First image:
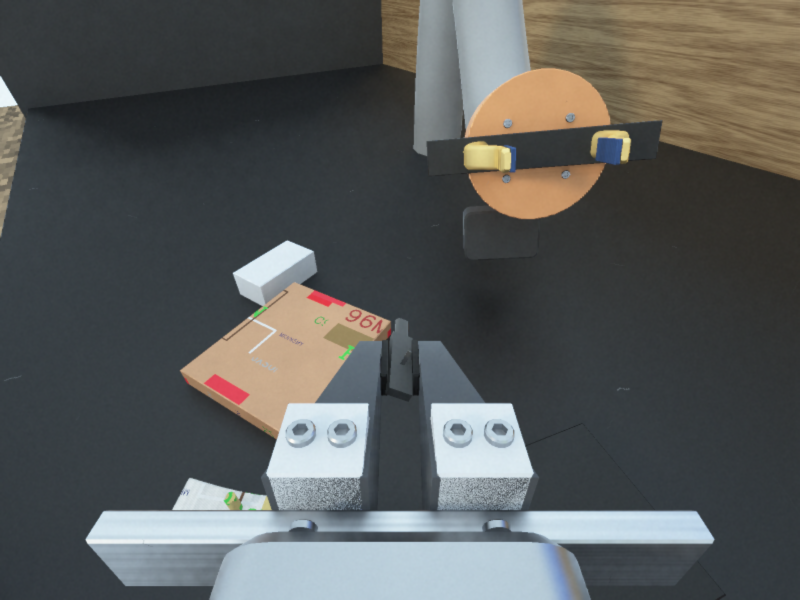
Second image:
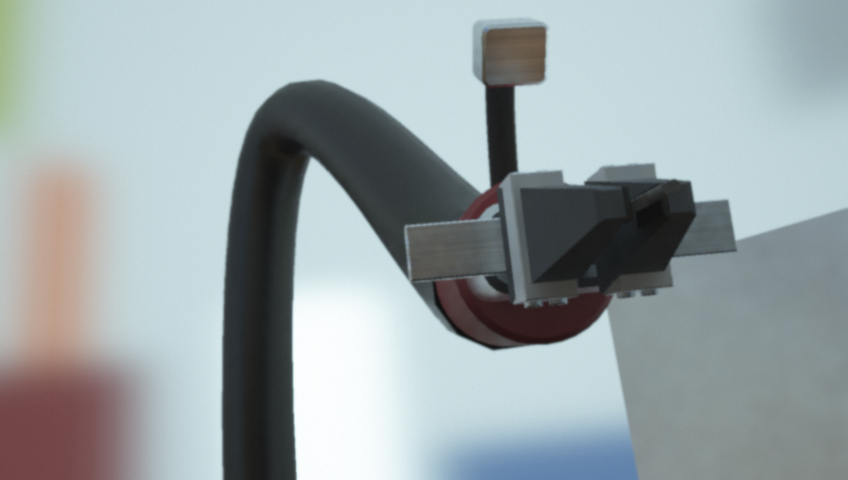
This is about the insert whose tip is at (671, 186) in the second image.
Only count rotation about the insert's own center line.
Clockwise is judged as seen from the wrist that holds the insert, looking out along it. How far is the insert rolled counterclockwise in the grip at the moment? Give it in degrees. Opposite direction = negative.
-24

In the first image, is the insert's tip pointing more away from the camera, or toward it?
Away

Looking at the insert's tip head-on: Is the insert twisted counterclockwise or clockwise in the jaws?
Counterclockwise

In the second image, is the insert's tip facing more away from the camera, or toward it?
Toward

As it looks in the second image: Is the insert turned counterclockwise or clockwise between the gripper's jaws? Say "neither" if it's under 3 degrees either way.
Counterclockwise
